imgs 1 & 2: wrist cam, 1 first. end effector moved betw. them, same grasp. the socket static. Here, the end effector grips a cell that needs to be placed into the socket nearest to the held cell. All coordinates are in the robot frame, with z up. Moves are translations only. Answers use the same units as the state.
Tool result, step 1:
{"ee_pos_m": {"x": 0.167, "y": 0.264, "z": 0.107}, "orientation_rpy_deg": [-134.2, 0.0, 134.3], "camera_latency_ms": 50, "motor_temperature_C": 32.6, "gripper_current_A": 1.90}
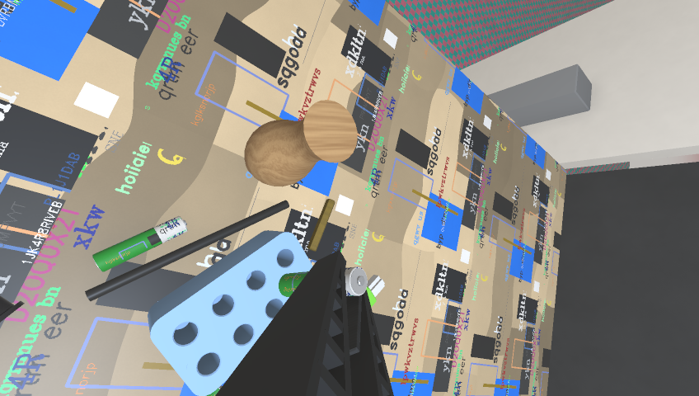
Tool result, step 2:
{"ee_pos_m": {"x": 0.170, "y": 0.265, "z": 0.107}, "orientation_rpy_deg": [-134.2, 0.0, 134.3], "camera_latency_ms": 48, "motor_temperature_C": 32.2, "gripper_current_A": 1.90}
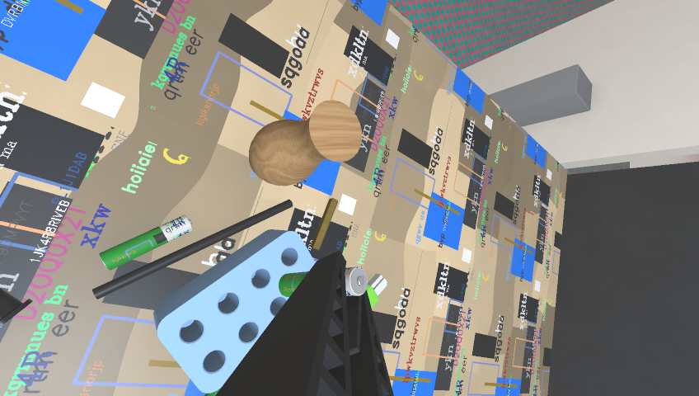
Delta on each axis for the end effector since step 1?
{"x": 0.003, "y": 0.001, "z": 0.000}
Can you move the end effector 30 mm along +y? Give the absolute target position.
{"x": 0.170, "y": 0.295, "z": 0.107}
